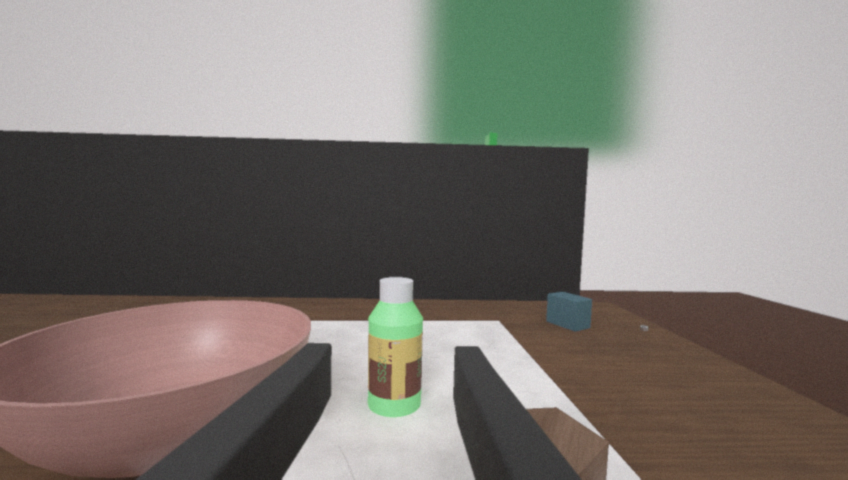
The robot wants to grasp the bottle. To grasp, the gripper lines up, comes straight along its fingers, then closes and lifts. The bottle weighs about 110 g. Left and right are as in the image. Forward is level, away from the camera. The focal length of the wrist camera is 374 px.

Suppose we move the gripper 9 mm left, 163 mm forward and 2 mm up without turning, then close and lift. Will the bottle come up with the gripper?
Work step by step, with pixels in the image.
Open fingertips: (370, 280) and (427, 281)
Their height above the table: 111 mm
Way in: clear.
The fingers overlap it by 2 mm from their tips.
They only catch its edge, so the first finger pushes it aside.
Answer: No.
